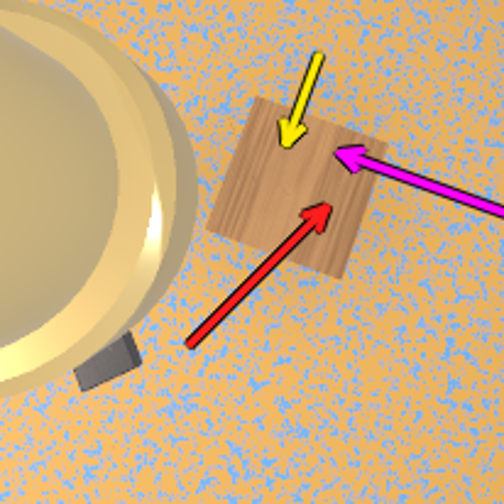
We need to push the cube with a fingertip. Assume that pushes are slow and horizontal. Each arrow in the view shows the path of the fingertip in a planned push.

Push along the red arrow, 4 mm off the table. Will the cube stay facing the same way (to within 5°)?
No.
